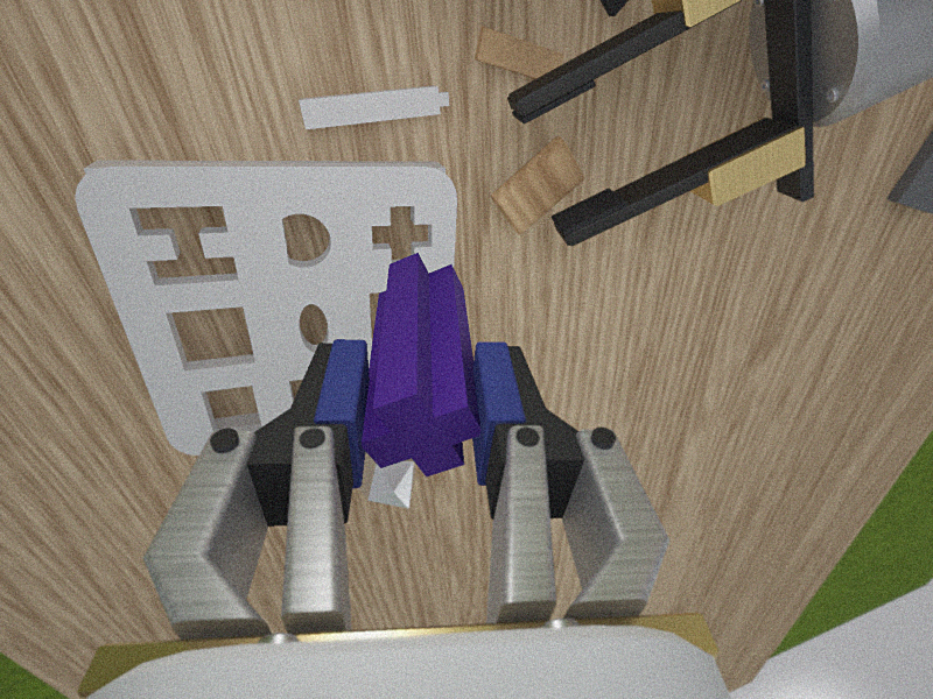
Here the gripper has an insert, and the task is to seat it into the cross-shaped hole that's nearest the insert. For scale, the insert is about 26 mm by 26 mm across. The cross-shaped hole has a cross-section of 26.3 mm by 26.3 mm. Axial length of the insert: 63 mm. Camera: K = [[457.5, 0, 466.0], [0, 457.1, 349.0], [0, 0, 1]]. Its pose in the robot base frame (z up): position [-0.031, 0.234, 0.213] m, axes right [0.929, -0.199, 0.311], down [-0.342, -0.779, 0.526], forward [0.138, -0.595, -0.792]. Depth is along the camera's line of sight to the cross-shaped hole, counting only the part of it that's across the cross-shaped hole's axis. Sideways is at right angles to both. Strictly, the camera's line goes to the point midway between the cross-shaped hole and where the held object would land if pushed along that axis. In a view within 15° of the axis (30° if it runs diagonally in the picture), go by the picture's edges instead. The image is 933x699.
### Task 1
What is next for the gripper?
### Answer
Tilt the insert's back end 14° right, pivoting on its tip. Twist it 27° clockwise, as seen from its back end. Shift the insert 4.0 mm right and 3.6 mm to the far side. Then push it straight in.
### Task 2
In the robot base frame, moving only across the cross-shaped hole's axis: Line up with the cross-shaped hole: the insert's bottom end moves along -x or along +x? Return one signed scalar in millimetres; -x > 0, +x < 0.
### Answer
-4.7
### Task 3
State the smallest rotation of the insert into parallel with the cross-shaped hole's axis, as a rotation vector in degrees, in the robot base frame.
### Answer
[-2, 14, 0]
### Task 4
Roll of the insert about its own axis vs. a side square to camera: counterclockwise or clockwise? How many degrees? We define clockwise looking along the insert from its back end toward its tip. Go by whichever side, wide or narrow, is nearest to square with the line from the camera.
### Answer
25° counterclockwise
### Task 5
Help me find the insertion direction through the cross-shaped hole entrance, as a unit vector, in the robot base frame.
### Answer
[0.00, 0.00, -1.00]
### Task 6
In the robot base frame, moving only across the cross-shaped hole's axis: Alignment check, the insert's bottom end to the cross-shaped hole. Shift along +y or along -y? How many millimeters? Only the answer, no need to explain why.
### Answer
2.7 mm -y
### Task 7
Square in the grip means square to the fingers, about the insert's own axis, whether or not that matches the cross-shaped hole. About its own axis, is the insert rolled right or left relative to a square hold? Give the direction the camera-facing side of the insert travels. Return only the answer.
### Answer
left
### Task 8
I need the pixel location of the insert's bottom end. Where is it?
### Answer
(421, 290)
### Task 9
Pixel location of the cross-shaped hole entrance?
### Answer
(402, 236)
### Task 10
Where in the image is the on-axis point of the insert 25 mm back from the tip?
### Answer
(421, 336)
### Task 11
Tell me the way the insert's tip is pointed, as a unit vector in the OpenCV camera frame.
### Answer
[-0.08, -0.62, 0.78]
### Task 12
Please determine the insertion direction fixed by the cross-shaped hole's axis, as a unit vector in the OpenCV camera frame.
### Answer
[-0.31, -0.53, 0.79]
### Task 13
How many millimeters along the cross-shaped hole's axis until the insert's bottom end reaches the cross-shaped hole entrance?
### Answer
57.0 mm
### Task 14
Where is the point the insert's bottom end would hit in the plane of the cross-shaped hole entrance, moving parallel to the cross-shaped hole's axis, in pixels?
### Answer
(390, 234)
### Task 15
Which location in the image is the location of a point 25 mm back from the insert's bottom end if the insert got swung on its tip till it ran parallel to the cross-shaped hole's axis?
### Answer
(441, 327)
